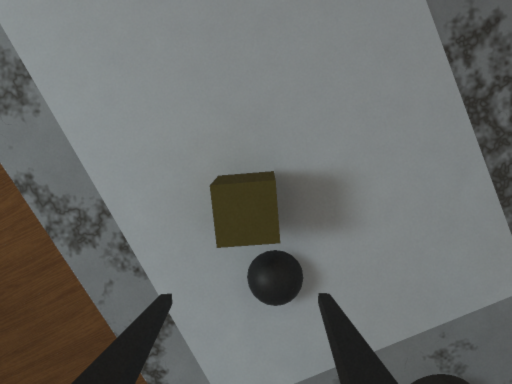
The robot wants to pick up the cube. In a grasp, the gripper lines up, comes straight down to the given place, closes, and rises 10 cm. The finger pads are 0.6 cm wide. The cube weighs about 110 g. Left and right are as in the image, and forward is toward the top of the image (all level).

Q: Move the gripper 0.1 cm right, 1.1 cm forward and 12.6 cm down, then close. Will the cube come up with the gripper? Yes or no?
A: Yes

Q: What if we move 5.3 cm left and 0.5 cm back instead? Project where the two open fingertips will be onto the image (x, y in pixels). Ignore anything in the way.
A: (64, 306) and (207, 306)
